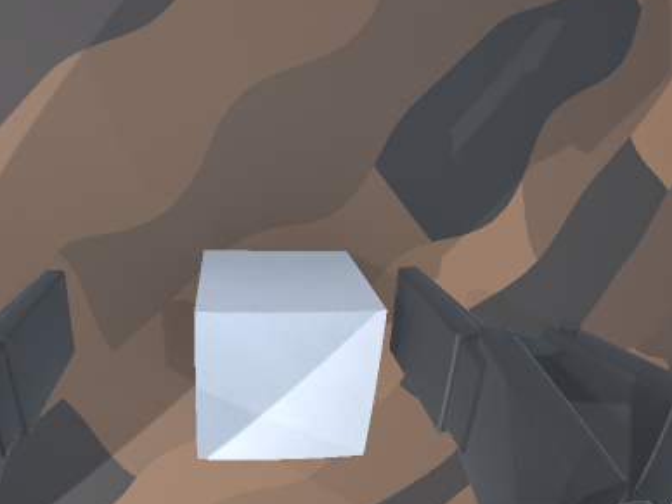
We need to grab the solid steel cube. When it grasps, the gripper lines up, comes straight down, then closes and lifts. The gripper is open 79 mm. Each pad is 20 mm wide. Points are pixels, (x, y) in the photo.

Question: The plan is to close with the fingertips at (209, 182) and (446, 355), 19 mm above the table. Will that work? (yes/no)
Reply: no
